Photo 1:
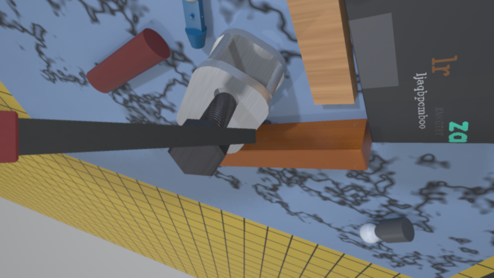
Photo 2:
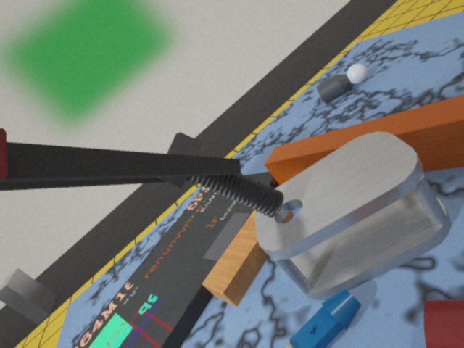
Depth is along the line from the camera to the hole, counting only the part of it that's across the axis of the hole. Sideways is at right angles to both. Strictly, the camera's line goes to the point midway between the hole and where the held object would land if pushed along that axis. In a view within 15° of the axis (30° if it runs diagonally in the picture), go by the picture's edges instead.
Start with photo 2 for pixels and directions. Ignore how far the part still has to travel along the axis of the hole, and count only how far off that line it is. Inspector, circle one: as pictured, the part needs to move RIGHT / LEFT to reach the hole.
Right
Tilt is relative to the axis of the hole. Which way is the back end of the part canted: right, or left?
It's canted left.
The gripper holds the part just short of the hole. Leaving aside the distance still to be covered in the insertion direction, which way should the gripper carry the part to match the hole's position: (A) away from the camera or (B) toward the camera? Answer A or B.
B
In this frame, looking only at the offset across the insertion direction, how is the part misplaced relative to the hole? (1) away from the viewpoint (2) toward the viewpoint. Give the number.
1
